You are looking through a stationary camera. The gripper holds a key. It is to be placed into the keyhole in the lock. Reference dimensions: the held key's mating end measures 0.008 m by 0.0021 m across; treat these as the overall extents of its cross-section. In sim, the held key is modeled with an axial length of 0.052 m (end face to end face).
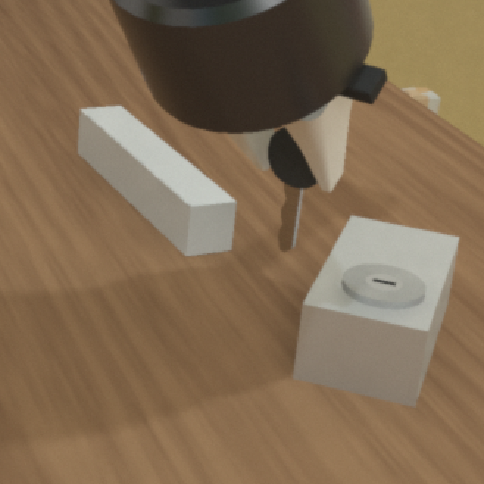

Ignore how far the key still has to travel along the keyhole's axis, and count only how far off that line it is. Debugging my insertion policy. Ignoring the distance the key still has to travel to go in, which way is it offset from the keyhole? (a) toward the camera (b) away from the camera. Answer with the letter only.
b

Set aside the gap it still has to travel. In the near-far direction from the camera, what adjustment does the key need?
Move it nearer the camera.

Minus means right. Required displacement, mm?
-39.2 mm

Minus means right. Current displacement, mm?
39.2 mm

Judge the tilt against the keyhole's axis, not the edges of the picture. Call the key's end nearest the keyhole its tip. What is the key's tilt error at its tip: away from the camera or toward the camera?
The tip is off by 6° away from the camera.

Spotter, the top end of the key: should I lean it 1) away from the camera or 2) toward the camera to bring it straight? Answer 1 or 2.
1

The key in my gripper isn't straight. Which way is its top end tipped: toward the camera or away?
Toward the camera.
